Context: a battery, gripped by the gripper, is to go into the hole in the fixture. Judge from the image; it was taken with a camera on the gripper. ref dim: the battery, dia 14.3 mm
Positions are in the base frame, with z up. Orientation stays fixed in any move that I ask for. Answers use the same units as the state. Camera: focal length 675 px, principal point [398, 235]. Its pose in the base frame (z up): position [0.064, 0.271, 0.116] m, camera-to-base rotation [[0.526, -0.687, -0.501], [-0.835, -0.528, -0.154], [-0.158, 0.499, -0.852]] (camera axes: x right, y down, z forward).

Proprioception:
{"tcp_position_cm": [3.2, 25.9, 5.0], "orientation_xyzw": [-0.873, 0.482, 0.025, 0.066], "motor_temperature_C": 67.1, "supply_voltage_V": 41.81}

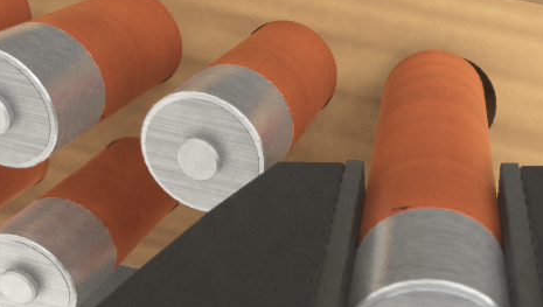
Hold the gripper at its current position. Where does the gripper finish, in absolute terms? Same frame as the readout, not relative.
[3.2, 25.9, 5.0]
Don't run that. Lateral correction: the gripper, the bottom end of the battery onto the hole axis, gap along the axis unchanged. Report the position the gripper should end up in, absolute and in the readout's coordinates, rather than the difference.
[3.1, 25.7, 5.0]
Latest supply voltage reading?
41.81 V
